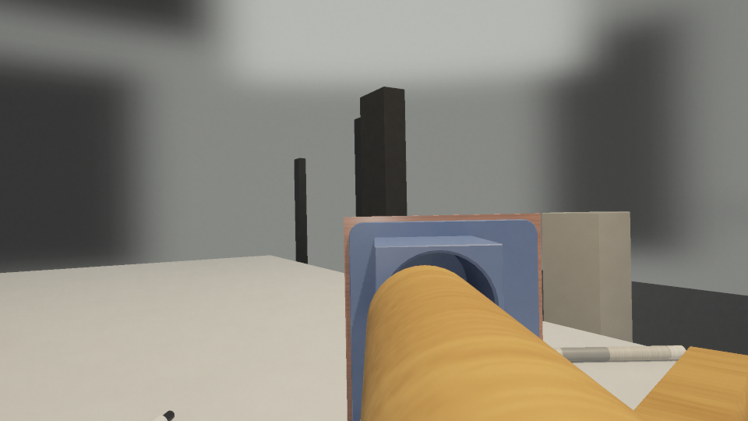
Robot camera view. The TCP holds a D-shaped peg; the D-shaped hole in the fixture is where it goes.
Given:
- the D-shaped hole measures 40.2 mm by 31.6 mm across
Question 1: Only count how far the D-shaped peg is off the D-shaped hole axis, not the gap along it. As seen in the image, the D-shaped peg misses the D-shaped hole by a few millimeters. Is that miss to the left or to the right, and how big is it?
To the left, 6 mm
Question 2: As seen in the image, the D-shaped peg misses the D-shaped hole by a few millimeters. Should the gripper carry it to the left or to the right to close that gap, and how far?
To the right, 6 mm
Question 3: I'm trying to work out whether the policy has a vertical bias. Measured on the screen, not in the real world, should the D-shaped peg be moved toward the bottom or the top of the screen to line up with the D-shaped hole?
Top
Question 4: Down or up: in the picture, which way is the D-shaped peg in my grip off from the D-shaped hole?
down
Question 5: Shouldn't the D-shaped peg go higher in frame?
Yes
